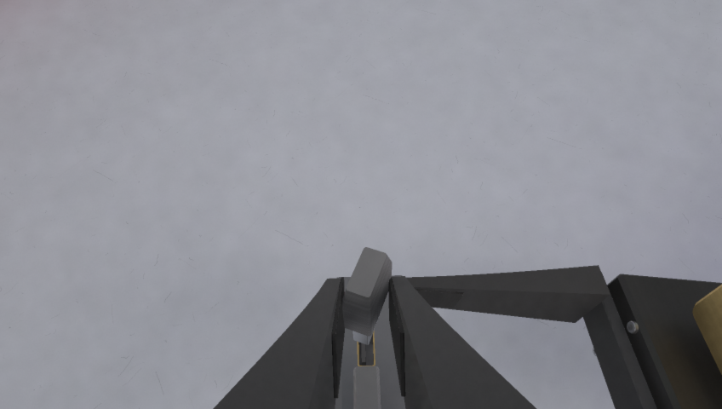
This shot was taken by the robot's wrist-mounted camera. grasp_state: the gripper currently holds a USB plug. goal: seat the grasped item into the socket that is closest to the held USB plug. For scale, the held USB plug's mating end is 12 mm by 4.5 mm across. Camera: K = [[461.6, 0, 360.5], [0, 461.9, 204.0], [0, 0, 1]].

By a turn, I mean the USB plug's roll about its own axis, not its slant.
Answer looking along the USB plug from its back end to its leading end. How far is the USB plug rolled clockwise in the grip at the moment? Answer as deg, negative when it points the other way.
22
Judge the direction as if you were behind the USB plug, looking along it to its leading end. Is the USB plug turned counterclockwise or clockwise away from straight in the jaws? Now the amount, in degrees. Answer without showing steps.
clockwise, 22°
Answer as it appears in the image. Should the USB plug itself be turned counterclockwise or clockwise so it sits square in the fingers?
counterclockwise
